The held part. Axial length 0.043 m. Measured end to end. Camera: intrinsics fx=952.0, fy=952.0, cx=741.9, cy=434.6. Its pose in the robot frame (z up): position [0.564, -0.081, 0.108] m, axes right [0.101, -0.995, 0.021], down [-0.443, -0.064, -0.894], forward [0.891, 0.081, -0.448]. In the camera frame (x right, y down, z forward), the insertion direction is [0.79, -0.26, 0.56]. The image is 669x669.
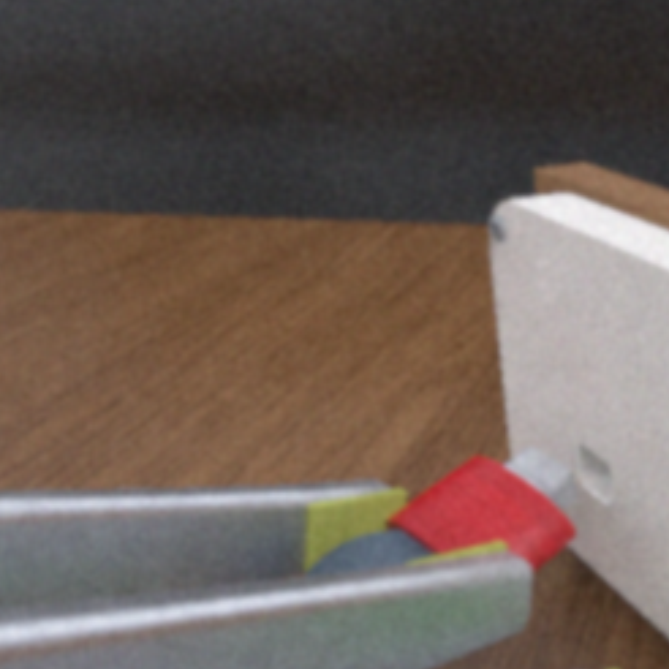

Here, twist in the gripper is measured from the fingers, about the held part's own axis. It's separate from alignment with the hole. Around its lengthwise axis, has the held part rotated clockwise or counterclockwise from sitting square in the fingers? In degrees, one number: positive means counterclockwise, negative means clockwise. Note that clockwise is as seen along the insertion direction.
-13
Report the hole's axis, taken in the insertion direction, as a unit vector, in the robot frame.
[0.69, -0.72, 0.00]
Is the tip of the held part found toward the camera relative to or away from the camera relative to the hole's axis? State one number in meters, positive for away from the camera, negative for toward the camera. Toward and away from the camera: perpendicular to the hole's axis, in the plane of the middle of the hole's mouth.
+0.0025
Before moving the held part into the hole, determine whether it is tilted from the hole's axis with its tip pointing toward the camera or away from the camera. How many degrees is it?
3 degrees away
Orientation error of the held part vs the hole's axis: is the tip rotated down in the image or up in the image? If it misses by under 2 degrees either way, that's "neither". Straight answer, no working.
up
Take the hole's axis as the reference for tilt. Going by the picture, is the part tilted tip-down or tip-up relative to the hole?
tip-up
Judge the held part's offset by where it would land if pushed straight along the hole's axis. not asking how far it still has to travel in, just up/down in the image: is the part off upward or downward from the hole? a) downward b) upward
b
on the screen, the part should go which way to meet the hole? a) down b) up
a
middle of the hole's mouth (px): [594, 474]
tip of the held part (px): [553, 472]
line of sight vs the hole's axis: 65 degrees
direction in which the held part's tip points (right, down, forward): [0.62, -0.55, 0.56]
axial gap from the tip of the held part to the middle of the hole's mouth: 0.0056 m
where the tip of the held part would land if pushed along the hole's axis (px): [583, 462]
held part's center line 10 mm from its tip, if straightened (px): [497, 490]
